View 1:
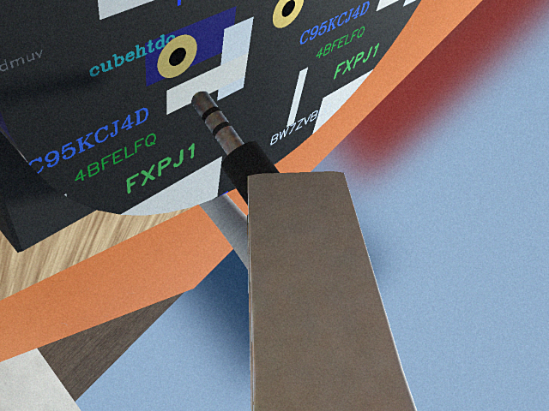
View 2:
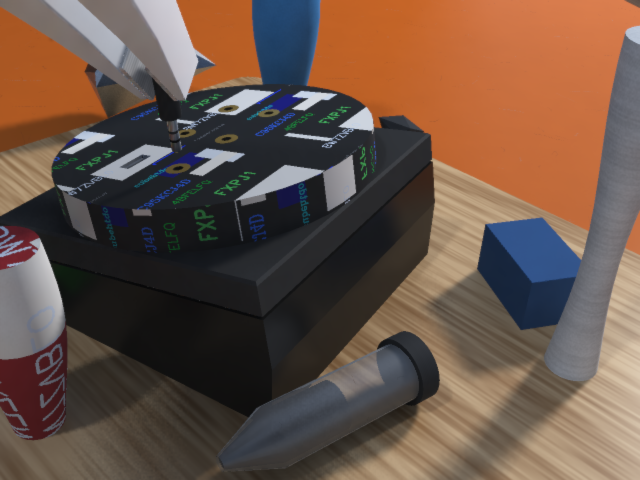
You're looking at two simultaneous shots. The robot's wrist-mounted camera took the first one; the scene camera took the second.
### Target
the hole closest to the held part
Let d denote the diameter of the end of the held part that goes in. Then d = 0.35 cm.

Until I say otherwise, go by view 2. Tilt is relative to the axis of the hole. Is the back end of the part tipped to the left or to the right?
right

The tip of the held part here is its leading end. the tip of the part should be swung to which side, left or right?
right

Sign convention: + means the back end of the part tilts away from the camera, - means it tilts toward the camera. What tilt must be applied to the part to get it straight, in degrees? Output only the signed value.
+12

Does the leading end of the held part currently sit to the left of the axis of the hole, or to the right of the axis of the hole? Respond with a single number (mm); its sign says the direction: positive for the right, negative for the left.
1.0

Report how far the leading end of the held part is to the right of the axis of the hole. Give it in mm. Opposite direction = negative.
1.0

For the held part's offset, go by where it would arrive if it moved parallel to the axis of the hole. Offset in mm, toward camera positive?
3.0 mm
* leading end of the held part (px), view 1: (198, 96)
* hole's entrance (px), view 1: (177, 56)
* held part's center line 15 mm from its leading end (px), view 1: (243, 160)
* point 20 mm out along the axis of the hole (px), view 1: (251, 122)
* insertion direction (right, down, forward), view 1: [-0.68, -0.64, 0.35]
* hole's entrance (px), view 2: (178, 168)
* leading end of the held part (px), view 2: (177, 150)
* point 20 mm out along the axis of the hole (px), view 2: (166, 115)
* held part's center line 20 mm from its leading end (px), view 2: (167, 99)
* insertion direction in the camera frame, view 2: [0.11, 0.87, 0.48]
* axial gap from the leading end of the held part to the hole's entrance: 7.8 mm
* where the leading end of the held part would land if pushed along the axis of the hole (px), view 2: (181, 171)
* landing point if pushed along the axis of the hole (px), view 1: (171, 71)

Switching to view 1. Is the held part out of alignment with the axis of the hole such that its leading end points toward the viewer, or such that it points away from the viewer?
toward

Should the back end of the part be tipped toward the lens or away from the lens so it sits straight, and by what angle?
Toward the lens, 3°
